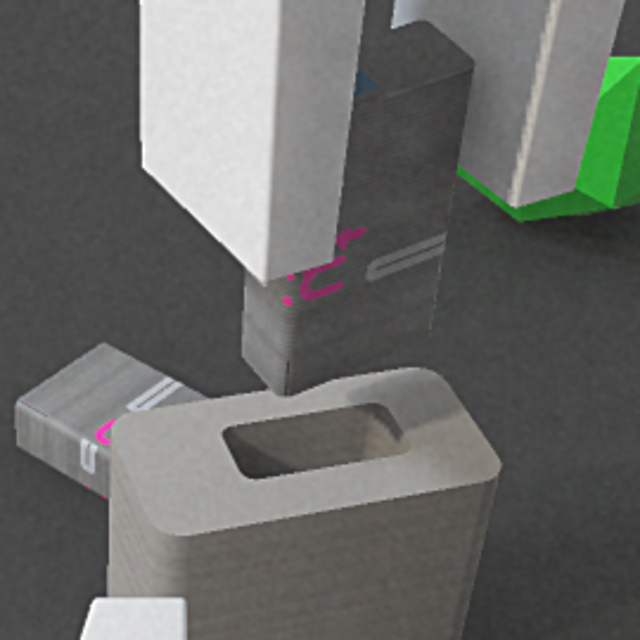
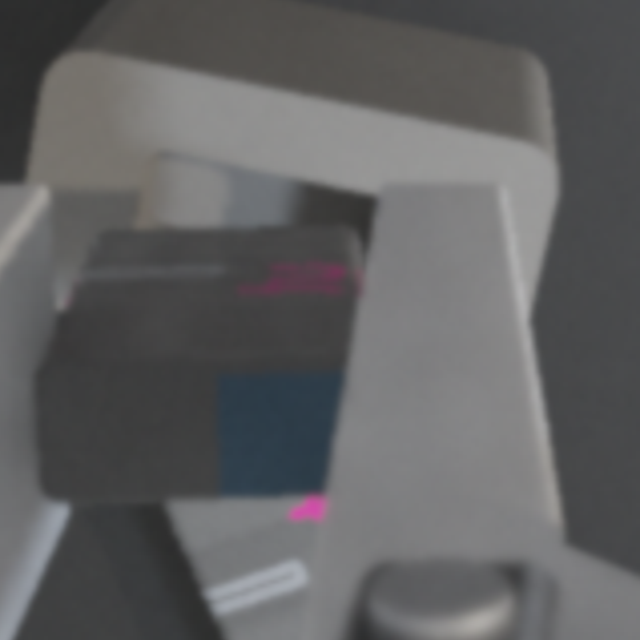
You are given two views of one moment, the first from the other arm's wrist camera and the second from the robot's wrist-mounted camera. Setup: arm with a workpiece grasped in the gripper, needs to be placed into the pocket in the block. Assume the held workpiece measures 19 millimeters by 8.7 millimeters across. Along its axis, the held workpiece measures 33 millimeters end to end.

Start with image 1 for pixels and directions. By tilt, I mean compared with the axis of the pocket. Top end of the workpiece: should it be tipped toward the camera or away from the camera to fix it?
away
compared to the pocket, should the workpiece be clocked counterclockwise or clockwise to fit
clockwise
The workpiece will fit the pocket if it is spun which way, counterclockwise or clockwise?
clockwise
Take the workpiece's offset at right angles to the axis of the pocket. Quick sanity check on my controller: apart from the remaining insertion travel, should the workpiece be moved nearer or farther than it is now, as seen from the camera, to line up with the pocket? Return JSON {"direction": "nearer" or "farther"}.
{"direction": "nearer"}
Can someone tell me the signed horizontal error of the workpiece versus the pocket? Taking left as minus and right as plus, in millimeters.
+1 mm
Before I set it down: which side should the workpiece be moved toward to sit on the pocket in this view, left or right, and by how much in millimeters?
Left, 1 millimeter
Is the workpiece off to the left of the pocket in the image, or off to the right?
It's off to the right.
